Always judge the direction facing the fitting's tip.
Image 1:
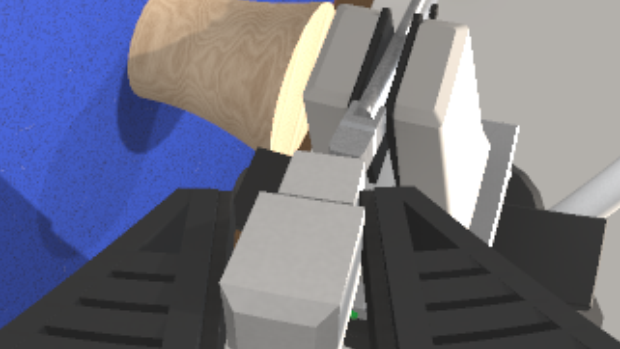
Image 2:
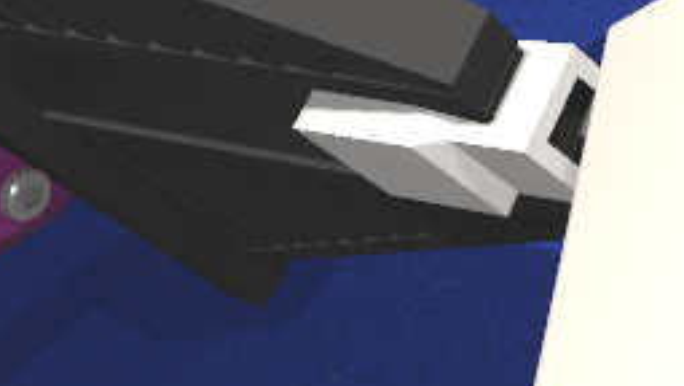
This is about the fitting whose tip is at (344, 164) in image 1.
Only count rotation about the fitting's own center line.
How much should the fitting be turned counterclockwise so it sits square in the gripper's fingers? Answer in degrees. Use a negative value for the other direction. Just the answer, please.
0.0
